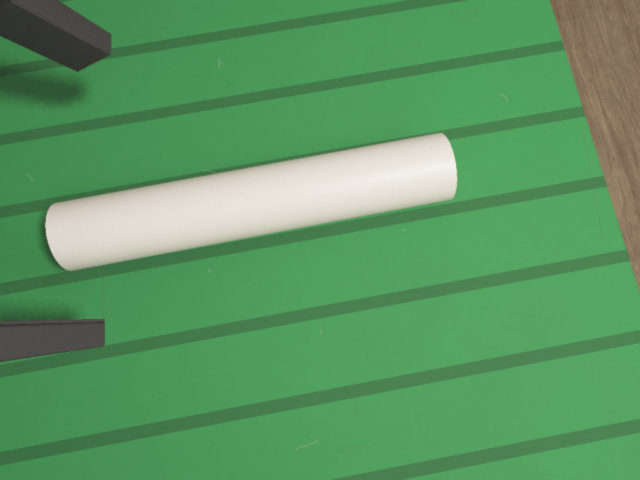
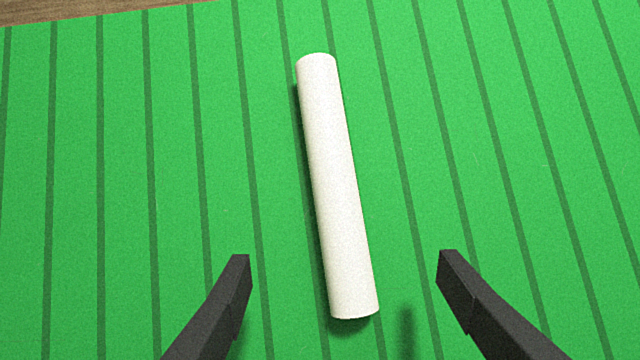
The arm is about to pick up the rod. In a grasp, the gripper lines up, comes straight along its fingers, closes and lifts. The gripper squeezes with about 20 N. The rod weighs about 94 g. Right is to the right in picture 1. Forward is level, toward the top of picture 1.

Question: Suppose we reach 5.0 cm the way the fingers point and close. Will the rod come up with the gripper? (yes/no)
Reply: yes
